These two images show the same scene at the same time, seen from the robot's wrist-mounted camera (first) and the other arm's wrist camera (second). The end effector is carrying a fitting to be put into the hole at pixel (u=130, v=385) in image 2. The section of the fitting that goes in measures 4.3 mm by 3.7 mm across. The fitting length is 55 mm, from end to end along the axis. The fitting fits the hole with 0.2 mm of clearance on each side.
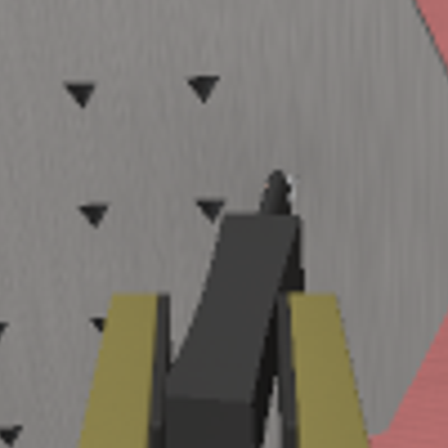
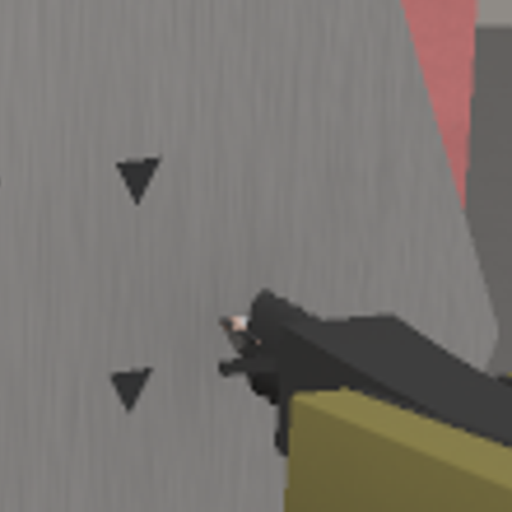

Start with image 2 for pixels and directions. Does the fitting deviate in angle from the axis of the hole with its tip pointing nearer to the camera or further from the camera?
further
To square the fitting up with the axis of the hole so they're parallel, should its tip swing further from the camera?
no
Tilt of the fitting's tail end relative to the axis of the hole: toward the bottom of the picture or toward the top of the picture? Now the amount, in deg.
5° down
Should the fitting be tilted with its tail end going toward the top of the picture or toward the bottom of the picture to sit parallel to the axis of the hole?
up
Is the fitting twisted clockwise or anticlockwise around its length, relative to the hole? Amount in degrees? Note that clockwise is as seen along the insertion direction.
Hard to tell from this view: probably between 3° clockwise and 27° anticlockwise. A closer look or another angle would help.
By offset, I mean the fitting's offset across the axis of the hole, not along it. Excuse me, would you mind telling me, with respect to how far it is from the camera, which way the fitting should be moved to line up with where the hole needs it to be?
Nearer the camera
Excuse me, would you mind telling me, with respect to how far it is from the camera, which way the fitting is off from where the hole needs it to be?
Too far from the camera
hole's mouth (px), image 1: x=211, y=207
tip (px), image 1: x=284, y=182
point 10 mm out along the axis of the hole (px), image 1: x=210, y=246
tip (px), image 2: x=237, y=328
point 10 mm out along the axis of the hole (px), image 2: x=199, y=416
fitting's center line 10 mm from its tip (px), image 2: x=291, y=358
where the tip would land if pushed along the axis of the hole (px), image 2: x=229, y=325
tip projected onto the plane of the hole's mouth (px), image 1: x=283, y=178
